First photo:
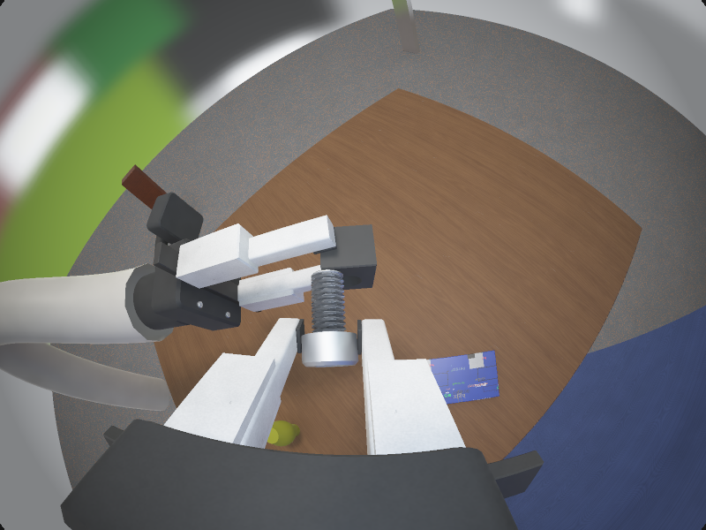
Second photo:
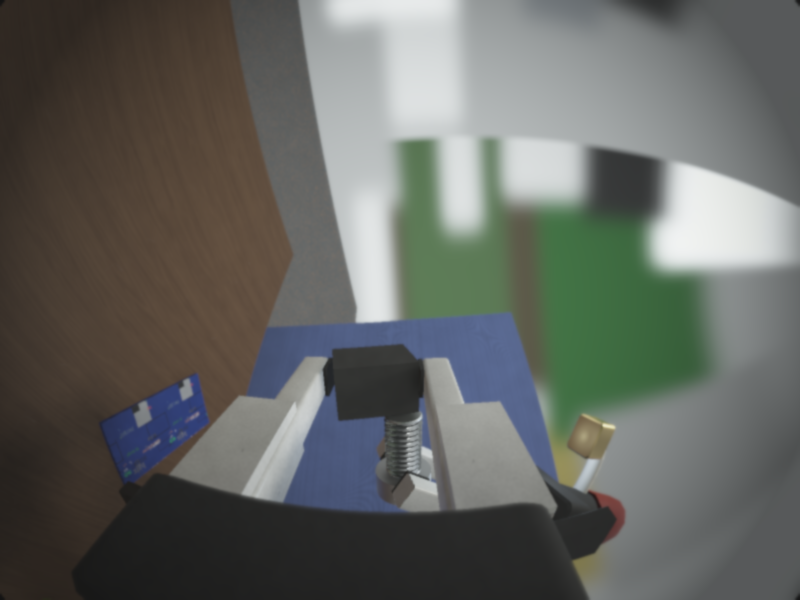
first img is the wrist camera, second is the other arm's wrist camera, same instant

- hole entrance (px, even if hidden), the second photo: (368, 405)
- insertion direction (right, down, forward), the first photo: [-0.08, -0.91, 0.40]
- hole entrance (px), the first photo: (346, 281)
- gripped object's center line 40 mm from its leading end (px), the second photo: (403, 473)
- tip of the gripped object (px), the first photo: (327, 275)
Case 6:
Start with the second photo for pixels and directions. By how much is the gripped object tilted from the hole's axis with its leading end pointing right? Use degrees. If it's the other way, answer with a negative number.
1
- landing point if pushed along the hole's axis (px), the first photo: (327, 273)
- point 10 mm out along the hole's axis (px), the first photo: (347, 296)
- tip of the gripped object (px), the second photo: (403, 413)
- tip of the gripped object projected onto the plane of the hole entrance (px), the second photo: (403, 412)
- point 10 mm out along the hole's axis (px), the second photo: (369, 421)
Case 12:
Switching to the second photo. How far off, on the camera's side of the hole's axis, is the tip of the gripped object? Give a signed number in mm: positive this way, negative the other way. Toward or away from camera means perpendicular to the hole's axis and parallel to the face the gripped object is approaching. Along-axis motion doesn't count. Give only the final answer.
8.3
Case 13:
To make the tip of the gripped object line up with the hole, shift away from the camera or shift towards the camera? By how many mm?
away, 8.3 mm
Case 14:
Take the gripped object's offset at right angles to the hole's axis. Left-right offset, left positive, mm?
-17.8 mm
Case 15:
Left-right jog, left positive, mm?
17.8 mm
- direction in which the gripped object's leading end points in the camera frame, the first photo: [-0.06, -0.92, 0.39]
